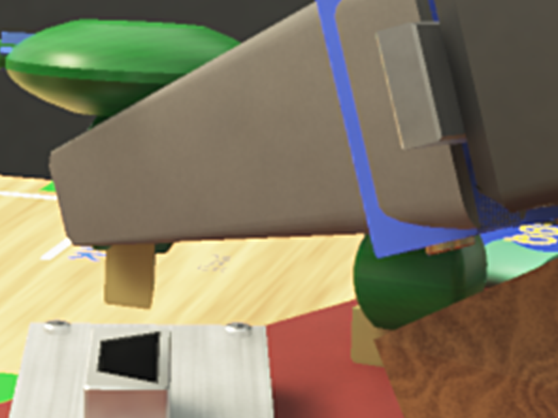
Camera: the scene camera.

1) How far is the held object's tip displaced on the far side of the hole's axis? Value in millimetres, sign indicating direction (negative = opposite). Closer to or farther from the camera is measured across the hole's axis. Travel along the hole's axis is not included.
-2.3

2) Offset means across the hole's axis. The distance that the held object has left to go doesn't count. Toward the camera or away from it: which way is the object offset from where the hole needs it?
Toward

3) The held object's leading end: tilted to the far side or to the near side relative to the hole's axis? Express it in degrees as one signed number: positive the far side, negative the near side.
-8

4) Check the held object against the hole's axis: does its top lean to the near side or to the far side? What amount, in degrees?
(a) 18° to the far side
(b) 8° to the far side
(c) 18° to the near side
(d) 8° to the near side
b

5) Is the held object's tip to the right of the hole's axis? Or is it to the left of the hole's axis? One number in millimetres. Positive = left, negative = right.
0.0

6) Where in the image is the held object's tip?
(129, 298)

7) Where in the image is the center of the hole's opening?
(129, 356)

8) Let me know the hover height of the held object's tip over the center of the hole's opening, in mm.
10.9

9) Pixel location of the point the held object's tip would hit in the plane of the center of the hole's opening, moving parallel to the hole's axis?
(128, 360)

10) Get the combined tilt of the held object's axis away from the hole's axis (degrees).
9
